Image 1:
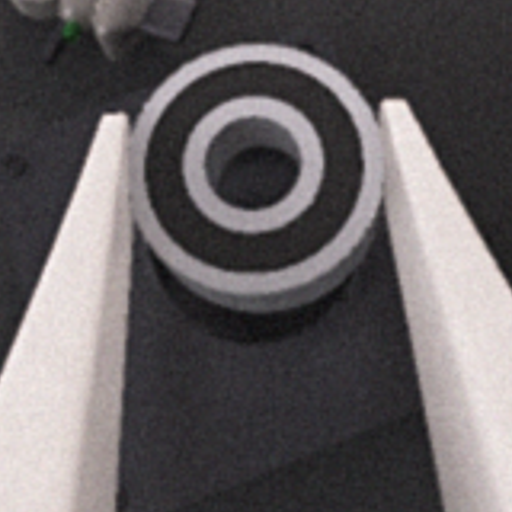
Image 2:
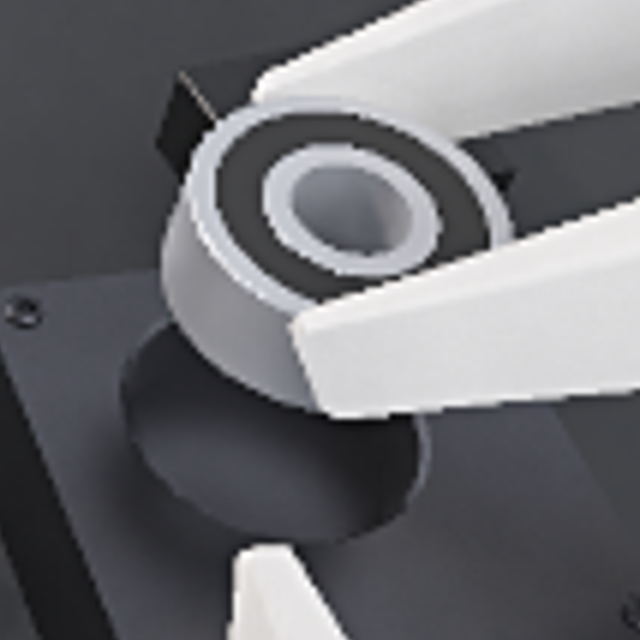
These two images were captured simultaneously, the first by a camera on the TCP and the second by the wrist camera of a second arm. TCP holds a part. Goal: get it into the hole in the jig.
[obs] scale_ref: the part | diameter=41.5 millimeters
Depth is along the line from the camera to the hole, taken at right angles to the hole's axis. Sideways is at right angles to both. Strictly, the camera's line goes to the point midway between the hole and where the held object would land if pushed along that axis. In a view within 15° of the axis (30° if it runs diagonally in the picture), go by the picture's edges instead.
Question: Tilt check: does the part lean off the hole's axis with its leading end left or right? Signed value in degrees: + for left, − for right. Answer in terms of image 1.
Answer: -2
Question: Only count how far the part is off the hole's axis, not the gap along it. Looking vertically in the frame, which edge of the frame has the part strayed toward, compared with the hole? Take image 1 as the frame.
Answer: The top edge
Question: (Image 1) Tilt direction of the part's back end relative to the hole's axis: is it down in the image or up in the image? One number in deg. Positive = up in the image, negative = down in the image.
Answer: +1
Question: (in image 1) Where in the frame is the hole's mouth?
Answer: (253, 226)
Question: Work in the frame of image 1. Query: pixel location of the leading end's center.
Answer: (261, 189)
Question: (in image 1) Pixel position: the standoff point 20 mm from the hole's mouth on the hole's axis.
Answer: (246, 200)
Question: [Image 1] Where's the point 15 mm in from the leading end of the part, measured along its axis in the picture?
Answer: (252, 163)
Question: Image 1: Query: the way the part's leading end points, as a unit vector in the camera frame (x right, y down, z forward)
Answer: [0.13, 0.42, 0.90]
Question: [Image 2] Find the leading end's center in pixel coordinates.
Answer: (315, 288)
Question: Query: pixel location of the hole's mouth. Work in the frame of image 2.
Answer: (274, 414)
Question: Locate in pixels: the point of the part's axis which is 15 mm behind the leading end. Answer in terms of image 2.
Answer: (350, 210)
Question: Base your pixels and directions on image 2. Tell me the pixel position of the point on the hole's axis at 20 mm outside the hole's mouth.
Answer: (319, 320)
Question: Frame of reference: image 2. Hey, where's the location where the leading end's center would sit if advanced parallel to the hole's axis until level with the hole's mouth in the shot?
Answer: (265, 398)
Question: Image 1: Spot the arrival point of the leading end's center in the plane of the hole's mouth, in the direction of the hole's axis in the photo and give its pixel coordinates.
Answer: (268, 219)
